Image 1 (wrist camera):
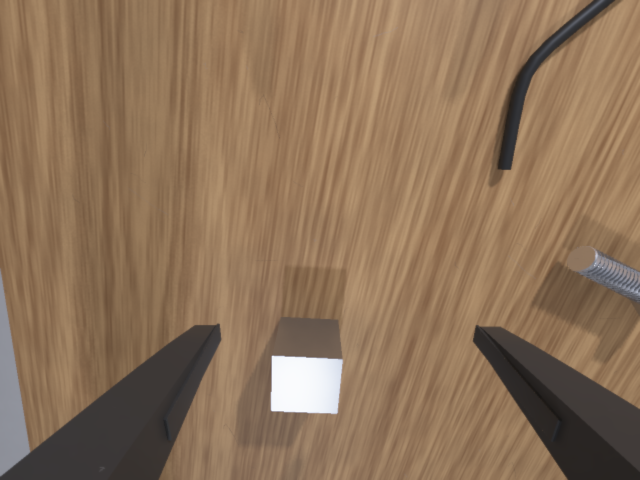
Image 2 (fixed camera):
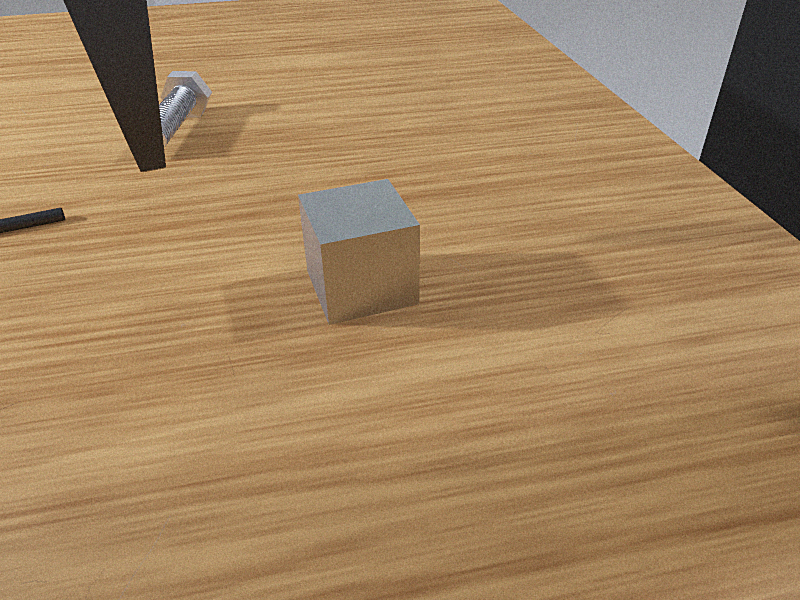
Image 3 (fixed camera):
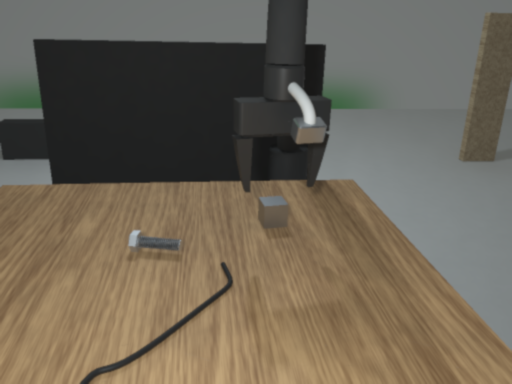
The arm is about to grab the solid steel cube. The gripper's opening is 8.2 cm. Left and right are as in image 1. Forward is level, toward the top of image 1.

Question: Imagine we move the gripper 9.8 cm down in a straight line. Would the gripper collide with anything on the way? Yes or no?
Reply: Yes
